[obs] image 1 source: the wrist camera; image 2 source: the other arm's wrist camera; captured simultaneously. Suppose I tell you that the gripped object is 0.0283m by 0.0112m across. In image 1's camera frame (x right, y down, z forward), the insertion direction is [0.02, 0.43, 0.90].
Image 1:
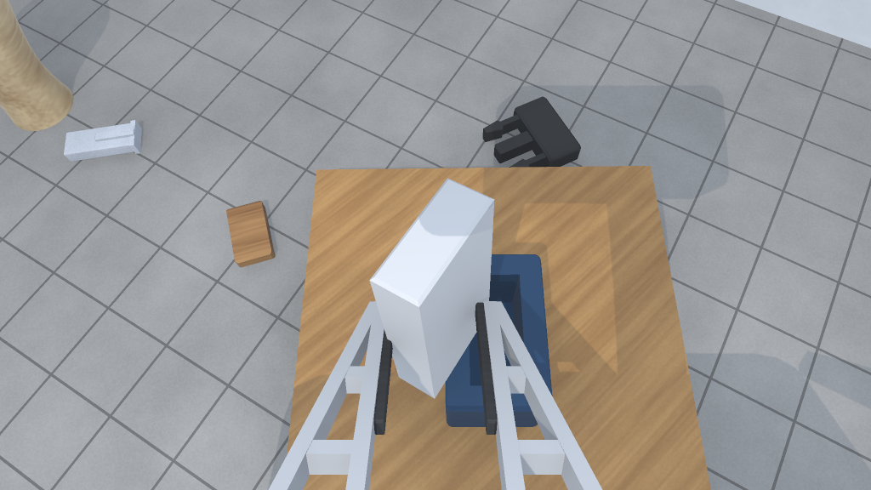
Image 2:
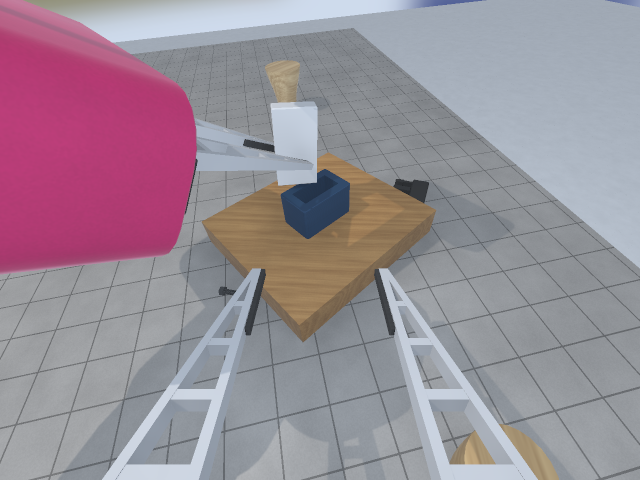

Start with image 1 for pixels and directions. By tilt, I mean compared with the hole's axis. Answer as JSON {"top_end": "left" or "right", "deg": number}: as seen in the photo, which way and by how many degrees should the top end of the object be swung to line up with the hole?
{"top_end": "right", "deg": 3}
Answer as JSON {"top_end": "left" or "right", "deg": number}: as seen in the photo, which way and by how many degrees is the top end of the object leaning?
{"top_end": "left", "deg": 3}
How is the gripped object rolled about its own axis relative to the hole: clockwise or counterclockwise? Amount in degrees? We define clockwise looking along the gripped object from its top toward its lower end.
Clockwise, 32°
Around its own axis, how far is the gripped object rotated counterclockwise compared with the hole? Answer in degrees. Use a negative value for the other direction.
-32
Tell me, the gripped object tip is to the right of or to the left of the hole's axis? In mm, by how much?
Left, 13.5 mm
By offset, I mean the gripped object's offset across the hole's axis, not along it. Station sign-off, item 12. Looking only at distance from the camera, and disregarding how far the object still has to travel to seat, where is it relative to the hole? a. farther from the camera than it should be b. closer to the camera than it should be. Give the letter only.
b
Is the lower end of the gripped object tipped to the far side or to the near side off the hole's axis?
Near side
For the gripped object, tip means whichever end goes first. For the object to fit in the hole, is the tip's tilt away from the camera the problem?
No
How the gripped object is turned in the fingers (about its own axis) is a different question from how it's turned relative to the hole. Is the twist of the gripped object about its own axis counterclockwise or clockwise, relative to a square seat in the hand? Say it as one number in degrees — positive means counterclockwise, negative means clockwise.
-32
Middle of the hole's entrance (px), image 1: (495,327)
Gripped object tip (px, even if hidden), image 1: (445,345)
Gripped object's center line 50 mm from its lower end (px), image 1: (435,247)
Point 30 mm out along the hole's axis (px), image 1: (504,288)
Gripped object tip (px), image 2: (296,180)
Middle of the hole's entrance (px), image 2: (315,188)
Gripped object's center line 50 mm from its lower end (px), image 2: (293,111)
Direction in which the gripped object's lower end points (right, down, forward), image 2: [-0.02, 0.75, 0.67]
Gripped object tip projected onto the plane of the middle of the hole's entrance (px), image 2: (297,184)
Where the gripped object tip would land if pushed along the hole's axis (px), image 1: (445,348)
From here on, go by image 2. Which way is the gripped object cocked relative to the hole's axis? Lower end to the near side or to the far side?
Near side
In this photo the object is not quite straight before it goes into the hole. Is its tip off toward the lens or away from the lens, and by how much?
Toward the lens, 5°
